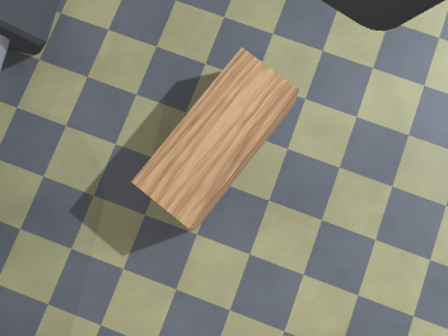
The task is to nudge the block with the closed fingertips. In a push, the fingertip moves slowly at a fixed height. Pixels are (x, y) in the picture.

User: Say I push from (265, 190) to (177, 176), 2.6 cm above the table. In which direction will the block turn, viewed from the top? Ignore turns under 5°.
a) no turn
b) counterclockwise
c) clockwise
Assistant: c

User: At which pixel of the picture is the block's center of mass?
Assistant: (218, 140)

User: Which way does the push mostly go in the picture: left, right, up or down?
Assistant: left
